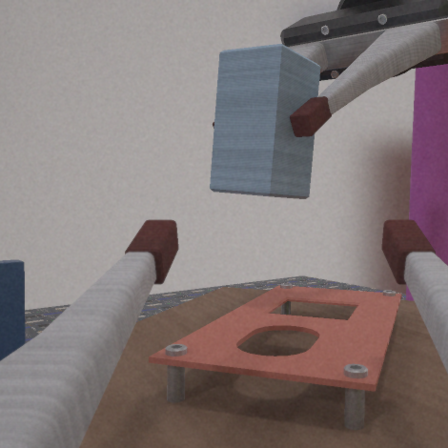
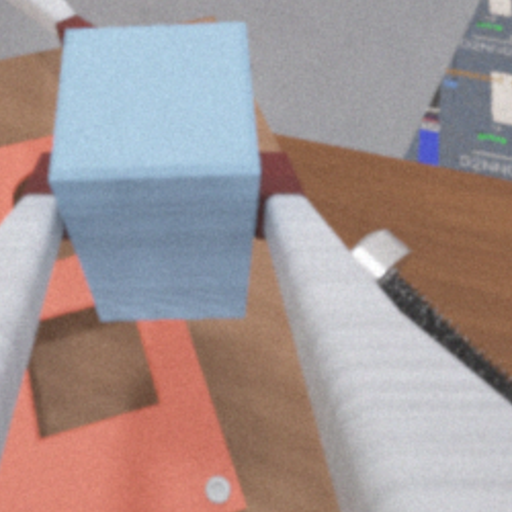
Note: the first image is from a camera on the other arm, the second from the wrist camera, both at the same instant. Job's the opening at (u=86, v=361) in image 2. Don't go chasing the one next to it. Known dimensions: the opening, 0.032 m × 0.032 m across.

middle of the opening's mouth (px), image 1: (314, 307)
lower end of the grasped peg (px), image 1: (260, 195)
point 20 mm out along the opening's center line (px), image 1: (315, 259)
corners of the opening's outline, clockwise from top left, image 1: (265, 312), (287, 297), (358, 303), (346, 319)
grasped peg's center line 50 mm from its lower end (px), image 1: (270, 74)
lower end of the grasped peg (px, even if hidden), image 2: (172, 257)
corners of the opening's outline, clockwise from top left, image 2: (18, 323), (128, 293), (160, 402), (39, 438)
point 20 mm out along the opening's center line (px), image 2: (79, 333)
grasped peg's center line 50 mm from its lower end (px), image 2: (157, 119)
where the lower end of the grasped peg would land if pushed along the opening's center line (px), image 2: (170, 334)
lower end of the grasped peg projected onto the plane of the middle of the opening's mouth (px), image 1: (258, 303)
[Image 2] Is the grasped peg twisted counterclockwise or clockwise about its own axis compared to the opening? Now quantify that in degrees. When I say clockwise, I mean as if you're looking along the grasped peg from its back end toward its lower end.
clockwise, 16 degrees
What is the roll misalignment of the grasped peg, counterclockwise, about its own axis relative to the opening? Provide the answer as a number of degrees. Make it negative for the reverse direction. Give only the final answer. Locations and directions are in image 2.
-16
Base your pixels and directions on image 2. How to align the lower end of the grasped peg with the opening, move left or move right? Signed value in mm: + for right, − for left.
-24
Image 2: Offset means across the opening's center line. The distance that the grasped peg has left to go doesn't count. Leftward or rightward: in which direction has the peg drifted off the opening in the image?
Rightward
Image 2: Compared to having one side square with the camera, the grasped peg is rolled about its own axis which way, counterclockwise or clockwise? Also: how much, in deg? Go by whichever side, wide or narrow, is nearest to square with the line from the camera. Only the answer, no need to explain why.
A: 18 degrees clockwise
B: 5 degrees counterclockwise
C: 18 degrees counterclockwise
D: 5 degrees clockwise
D
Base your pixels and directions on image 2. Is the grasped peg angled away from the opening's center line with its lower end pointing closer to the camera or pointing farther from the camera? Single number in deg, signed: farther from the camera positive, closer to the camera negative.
1
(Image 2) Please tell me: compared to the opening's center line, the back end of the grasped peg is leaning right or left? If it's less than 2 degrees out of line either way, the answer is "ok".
left
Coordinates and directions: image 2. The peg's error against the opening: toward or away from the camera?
Away
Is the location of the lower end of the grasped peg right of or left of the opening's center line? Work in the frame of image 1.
left
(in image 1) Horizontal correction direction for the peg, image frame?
right
